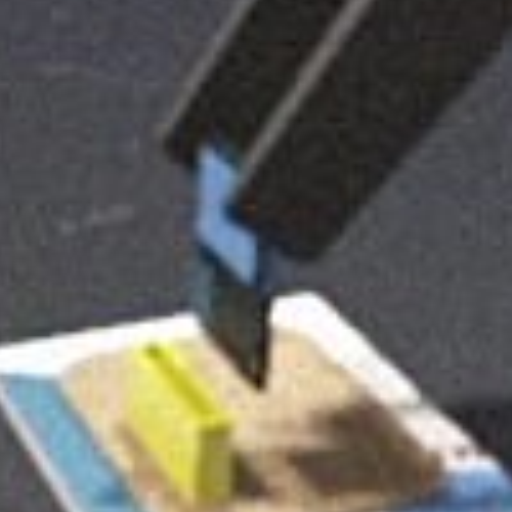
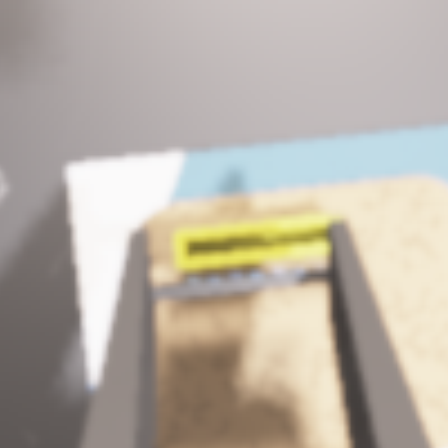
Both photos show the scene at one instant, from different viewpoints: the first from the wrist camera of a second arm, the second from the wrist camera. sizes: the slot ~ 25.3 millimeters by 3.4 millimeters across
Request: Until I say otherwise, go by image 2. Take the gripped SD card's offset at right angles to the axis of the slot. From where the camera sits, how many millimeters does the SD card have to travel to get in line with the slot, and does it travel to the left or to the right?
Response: 3.5 mm, to the right
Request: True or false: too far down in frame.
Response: True
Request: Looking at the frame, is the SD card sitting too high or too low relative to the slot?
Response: Too low
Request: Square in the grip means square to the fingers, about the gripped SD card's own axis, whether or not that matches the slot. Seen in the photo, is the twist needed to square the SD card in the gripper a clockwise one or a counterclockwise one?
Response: It's a clockwise twist.
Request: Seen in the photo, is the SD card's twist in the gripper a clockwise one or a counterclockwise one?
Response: It's a counterclockwise twist.
